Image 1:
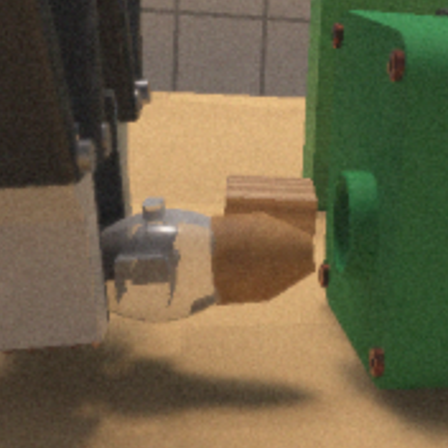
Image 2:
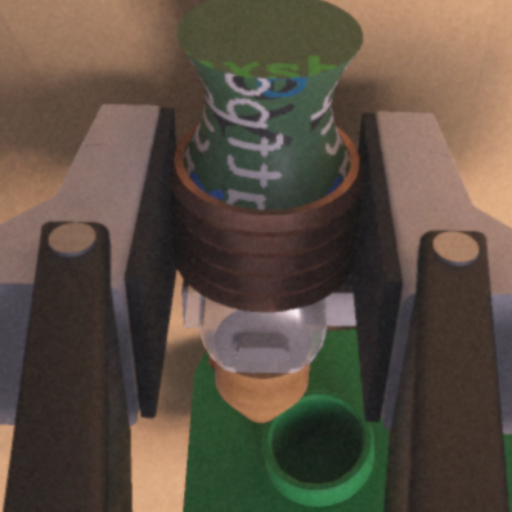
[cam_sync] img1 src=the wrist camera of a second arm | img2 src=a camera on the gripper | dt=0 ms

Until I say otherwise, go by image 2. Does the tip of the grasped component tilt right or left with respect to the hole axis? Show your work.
Tip at (261, 407)
50 mm back along its center line: (267, 161)
If it were straight, that would be at (210, 193)
The difference has a component of 61.3 px right
At about 7.98 px/mm, that's 61.3 / 7.98 = 7.7 mm
Its rear end leans asin(7.7 / 50) = 9° that way, so its tip points left
So: left
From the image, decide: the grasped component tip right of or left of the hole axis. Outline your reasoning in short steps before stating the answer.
Tip at (261, 407), hole at (316, 438)
Gap along the axis ≈ 5.8 mm
Pushed straight in, it lands at (265, 425)
Its miss has a component of 48.1 px left
Scale that way ≈ 5.95 px/mm
Offset = 48.1 / 5.95 = 8.1 mm
So: left
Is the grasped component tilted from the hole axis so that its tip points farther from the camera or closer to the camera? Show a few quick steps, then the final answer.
If it were straight, the grasped component would be seen about 32° from end-on
It's seen about 37° from end-on
Its rear end leans 37 - 32 = 5° farther from the camera, so its tip points closer to the camera
So: closer
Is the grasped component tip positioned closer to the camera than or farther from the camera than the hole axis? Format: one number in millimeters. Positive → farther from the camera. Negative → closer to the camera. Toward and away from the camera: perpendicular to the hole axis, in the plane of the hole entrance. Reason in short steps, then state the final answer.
Image 2: tip at (261, 407), hole at (316, 438)
Image 1: tip at (314, 253), hole at (341, 225)
Let g be the gap along the axis, d the offset away from image 2's camera, and s the offset to the right in image 2
s ≈ -8.1 mm
In image 2 it looks 6.2 mm out along the axis: 0.48 g + 0.87 d + 0.05 s = 6.2
In image 1 it looks 4.3 mm out along the axis: 0.98 g + 0.01 d + 0.18 s = 4.3
Solving: g = 5.8 mm, d = 4.4 mm
So: 4.4
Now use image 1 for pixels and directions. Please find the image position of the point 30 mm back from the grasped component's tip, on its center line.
(128, 266)
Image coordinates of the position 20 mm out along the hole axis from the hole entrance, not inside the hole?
(223, 223)
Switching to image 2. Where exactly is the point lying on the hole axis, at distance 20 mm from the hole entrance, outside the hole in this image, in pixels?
(306, 371)
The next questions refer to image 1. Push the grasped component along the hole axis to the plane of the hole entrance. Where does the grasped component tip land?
(348, 253)
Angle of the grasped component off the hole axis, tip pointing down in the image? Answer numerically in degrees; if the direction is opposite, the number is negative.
-5
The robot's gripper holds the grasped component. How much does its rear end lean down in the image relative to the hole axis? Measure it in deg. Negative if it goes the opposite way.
5
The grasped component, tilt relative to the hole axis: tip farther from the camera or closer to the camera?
closer
